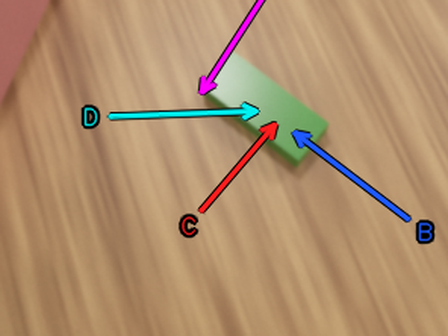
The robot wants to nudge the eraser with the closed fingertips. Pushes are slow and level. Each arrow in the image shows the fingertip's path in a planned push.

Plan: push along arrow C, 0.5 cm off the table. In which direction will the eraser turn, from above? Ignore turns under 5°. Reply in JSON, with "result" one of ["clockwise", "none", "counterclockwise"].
{"result": "counterclockwise"}
